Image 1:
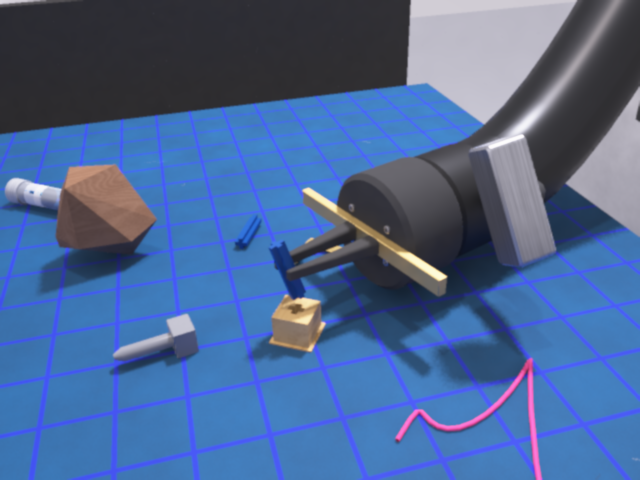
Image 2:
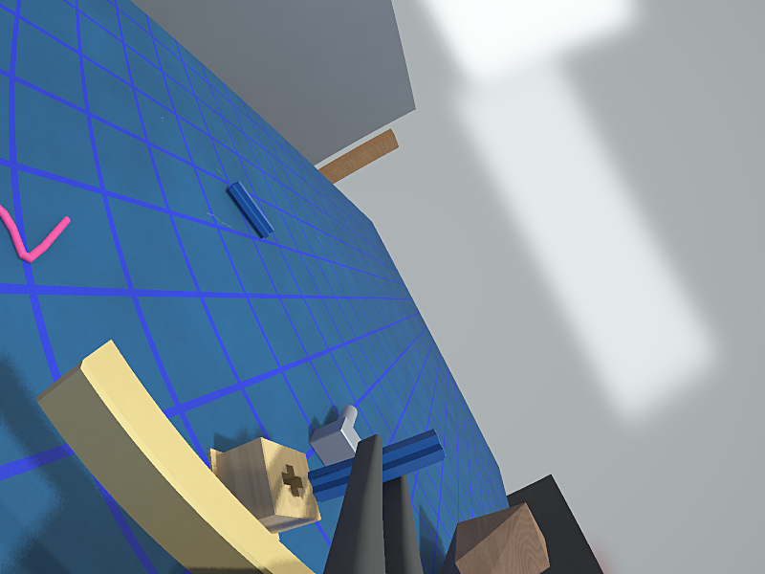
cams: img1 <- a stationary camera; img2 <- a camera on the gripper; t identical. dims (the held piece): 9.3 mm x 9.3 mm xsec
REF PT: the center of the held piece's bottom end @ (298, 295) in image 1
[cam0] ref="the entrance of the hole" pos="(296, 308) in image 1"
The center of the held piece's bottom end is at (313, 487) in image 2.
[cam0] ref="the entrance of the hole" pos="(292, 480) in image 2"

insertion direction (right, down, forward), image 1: [0.03, 0.84, 0.54]
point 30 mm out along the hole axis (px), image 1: (293, 266)
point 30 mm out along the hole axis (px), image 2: (384, 443)
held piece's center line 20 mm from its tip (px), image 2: (382, 465)
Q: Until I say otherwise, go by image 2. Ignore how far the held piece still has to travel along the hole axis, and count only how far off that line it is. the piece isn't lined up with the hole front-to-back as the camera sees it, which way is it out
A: forward, toward the camera
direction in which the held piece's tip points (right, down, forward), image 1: [0.33, 0.83, 0.45]
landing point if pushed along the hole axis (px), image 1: (299, 304)
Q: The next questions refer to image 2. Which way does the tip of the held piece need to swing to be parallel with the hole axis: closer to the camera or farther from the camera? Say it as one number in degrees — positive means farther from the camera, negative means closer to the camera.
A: 17.6
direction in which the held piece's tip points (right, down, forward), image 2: [-0.94, 0.31, -0.13]
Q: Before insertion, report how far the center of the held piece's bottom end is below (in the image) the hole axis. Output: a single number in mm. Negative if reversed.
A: 4
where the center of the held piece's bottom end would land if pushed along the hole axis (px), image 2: (294, 494)
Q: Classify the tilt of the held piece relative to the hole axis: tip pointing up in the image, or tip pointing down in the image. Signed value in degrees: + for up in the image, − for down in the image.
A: 3.6
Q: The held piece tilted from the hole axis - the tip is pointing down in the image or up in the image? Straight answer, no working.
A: up
